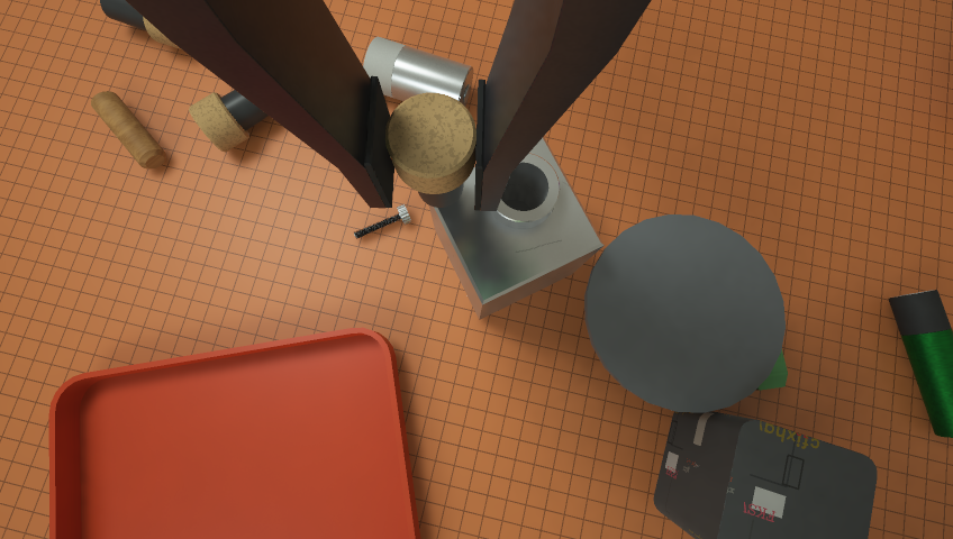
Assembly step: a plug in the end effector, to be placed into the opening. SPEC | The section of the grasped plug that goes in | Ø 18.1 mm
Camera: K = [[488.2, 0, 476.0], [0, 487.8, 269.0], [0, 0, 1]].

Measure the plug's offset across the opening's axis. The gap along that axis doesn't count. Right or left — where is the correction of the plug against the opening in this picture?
Right
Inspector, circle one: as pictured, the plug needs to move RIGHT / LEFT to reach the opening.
Right
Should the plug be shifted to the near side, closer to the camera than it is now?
No
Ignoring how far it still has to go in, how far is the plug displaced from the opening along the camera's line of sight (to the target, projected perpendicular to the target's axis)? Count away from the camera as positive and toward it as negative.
-2.4 mm
